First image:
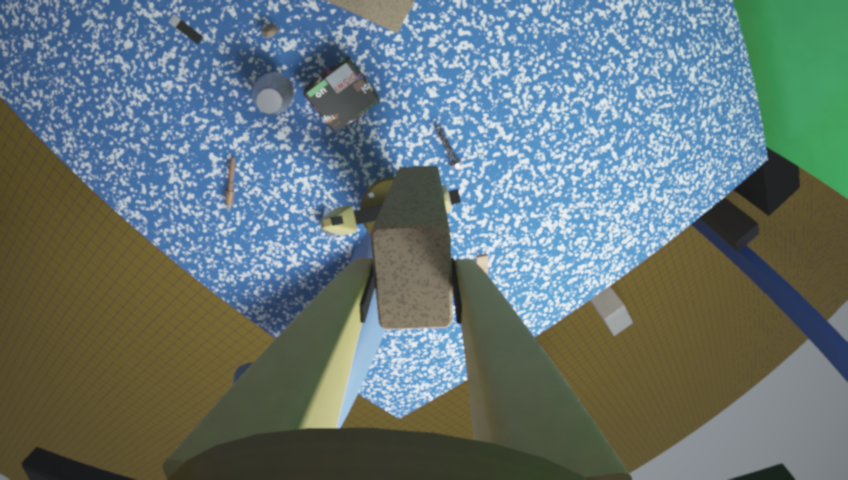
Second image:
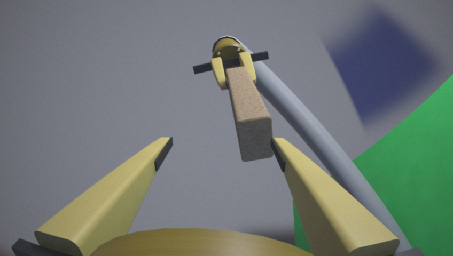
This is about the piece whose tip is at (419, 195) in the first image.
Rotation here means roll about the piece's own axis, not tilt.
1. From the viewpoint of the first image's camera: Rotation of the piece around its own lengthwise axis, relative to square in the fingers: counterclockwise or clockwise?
counterclockwise
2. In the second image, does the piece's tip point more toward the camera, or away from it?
toward
